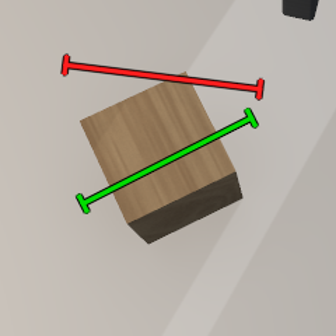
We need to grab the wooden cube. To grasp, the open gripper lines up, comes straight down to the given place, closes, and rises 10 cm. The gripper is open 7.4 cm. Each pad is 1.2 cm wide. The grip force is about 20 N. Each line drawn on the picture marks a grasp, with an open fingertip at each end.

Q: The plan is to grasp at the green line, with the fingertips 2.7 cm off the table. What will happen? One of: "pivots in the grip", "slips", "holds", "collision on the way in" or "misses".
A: holds
